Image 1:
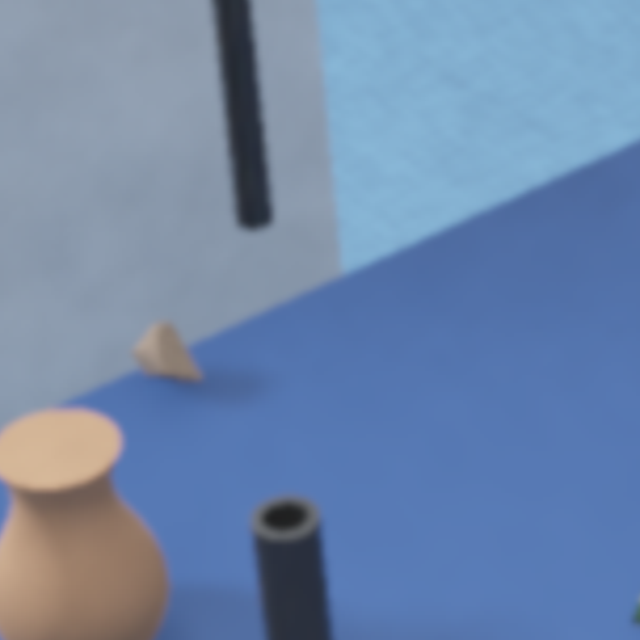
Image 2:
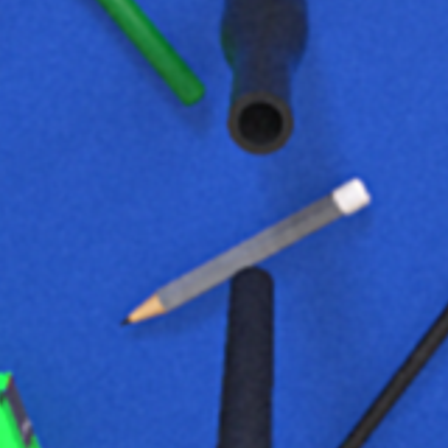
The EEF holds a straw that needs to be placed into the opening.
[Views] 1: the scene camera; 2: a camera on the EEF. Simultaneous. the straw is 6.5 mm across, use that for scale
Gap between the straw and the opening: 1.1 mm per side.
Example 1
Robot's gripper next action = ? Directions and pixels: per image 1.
It's lined up and straight, so push it straight in.
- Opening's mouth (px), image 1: (285, 516)
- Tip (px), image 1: (254, 220)
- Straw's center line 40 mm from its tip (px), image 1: (233, 18)
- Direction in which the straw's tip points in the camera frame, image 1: [-0.02, 0.82, 0.57]
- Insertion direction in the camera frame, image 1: [-0.01, 0.82, 0.57]
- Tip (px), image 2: (252, 286)
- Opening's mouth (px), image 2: (260, 123)
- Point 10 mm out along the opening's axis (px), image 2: (259, 142)
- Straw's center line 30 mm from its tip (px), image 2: (246, 401)
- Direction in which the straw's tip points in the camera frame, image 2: [0.01, -0.53, 0.85]
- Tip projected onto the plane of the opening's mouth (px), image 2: (259, 127)
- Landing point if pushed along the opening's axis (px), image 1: (288, 518)

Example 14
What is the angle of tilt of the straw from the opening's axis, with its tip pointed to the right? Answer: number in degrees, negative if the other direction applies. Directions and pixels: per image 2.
0
